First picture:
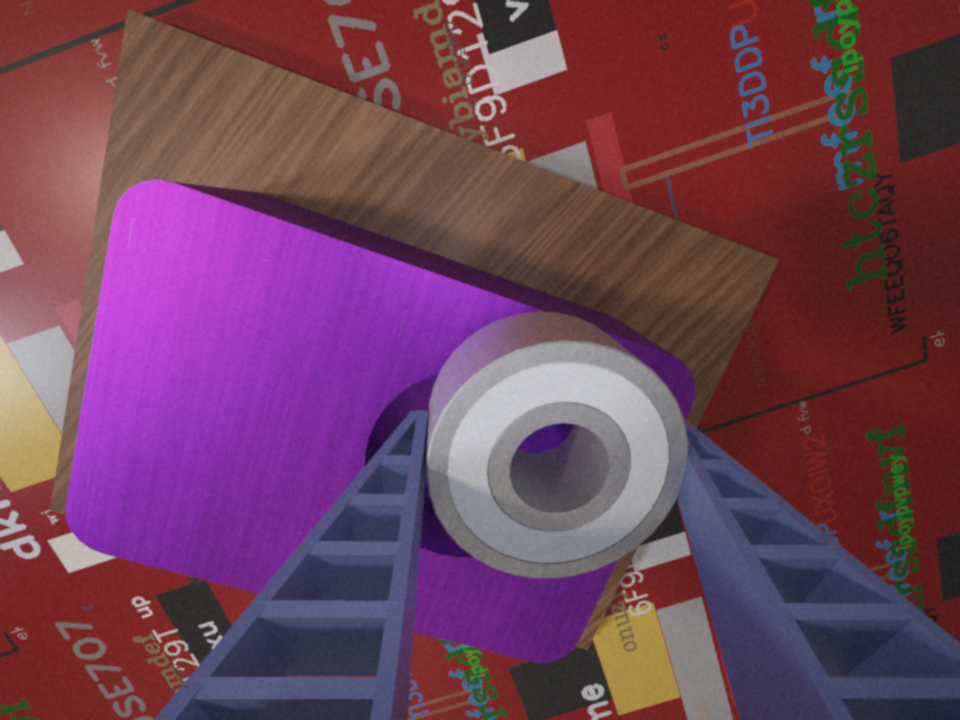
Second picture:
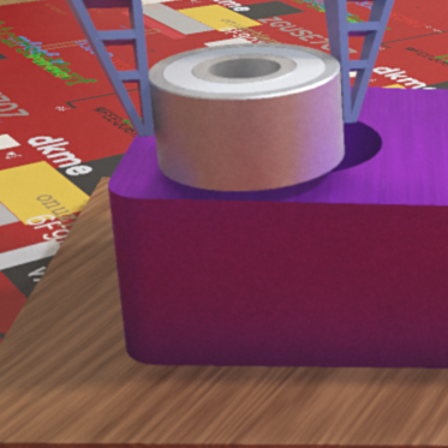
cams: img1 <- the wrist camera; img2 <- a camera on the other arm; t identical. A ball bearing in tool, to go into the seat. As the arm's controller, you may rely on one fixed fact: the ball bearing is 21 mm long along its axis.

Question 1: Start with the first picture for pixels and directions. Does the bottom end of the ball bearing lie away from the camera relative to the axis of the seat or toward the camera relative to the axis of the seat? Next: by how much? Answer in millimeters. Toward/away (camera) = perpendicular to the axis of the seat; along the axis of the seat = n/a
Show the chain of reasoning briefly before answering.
The first picture: leading end at [536, 416], seat at [469, 468]
The second picture: leading end at [252, 155], seat at [295, 141]
Let g be the gap along the axis, d the offset away from the first picture's camera, and s the offset to the right in the first picture
s ≈ 15.5 mm
In the first picture it looks -9.4 mm out along the axis: 0.46 g + 0.88 d - 0.13 s = -9.4
In the second picture it looks -3.2 mm out along the axis: 0.93 g + 0.33 d - 0.15 s = -3.2
Solving: g = 2.5 mm, d = -9.7 mm
Final answer: 9.7 mm toward
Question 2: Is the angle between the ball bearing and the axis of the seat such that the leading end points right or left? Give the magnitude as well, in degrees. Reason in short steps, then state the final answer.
Leading end at [536, 416]
20 mm back along its center line: [558, 466]
If it were straight, that would be at [554, 462]
The difference has a component of 3.8 px right
At about 6.16 px/mm, that's 3.8 / 6.16 = 0.6 mm
Its rear end leans asin(0.6 / 20) = 2° that way, so its leading end points left
Final answer: 2° left
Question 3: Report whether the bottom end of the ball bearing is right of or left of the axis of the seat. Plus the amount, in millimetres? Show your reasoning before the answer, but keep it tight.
Leading end at [536, 416], seat at [469, 468]
Gap along the axis ≈ 2.5 mm
Pushed straight in, it lands at [534, 412]
Its miss has a component of 74.6 px right
Scale that way ≈ 4.83 px/mm
Offset = 74.6 / 4.83 = 15.4 mm
Final answer: 15.4 mm right
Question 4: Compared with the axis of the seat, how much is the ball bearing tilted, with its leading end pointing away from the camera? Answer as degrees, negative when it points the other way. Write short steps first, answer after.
Leading end at [536, 416]
20 mm back along its center line: [558, 466]
If it were straight, that would be at [554, 462]
The difference has a component of 4.2 px away from the camera
At about 5.54 px/mm, that's 4.2 / 5.54 = 0.8 mm
Its rear end leans asin(0.8 / 20) = 2° that way, so its leading end points toward the camera
Final answer: -2
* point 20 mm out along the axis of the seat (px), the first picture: [471, 522]
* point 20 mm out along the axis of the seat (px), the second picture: [293, 63]
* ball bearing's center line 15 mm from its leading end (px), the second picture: [247, 93]
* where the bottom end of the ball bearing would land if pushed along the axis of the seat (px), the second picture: [253, 165]
